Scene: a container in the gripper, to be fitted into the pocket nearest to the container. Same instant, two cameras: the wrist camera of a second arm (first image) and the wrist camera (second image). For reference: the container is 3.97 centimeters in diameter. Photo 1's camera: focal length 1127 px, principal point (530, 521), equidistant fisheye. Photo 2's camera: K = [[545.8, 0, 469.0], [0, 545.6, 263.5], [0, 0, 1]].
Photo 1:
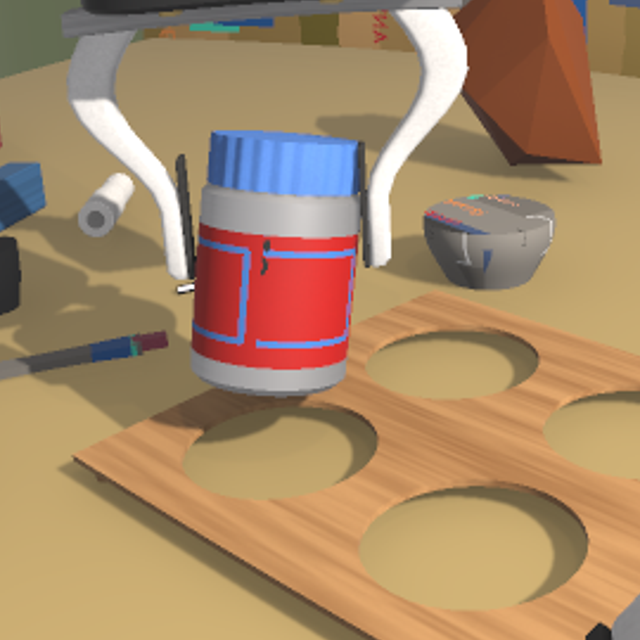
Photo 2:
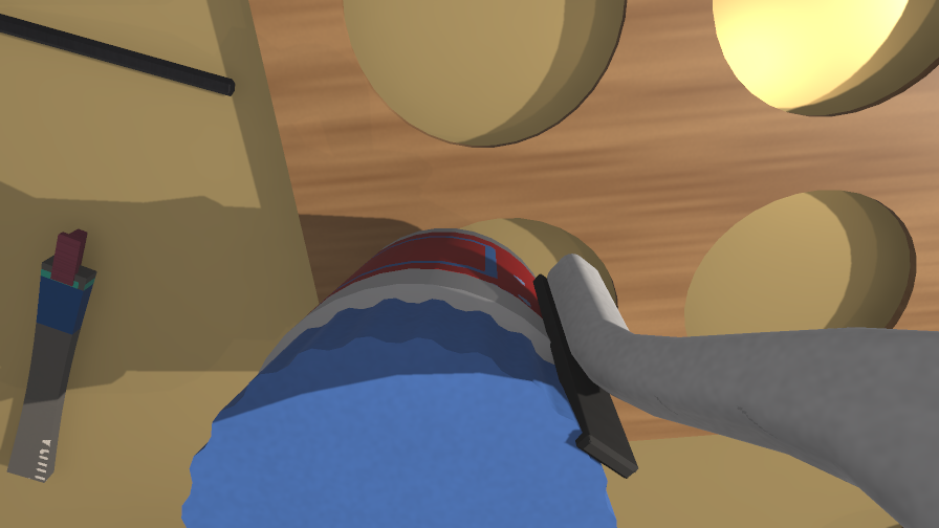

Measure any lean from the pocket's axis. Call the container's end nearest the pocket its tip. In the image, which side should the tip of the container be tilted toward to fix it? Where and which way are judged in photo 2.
Left

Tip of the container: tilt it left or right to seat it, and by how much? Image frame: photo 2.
Left by 2°

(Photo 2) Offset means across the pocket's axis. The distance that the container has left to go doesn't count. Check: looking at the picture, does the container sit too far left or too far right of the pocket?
Too far left

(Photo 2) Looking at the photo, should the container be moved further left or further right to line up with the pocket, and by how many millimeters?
Further right, 12.3 mm

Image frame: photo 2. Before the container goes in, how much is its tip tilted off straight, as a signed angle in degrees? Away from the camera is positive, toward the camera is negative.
+14°

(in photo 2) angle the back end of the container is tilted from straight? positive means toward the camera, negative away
+14°

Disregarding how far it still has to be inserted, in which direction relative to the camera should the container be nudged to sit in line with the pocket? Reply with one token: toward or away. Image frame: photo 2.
away

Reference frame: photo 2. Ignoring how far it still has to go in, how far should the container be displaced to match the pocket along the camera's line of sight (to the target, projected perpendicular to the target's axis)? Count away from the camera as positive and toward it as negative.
+7.5 mm
